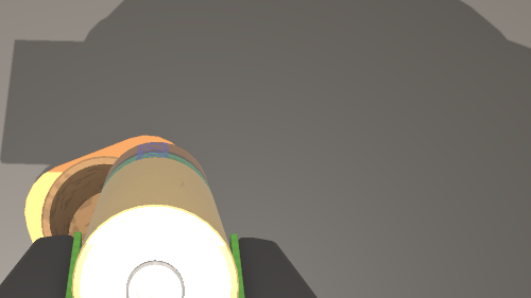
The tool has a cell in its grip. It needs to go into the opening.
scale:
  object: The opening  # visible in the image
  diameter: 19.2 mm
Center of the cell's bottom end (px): x=156, y=194
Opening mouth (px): x=103, y=218
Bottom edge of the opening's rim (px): x=103, y=273
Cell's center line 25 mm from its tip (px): x=156, y=220

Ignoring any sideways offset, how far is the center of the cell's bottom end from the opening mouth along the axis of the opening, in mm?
Unclear from nearly end-on: roughly 0 to 17 mm. A side view would settle it.
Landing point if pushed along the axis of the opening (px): x=156, y=196

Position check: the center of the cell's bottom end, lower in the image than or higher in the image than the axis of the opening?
Higher

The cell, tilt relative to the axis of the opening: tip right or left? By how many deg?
1° left

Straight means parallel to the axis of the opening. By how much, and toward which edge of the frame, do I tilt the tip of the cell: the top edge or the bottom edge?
18° toward the bottom edge

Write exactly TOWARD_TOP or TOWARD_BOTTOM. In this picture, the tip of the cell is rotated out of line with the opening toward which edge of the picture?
TOWARD_TOP
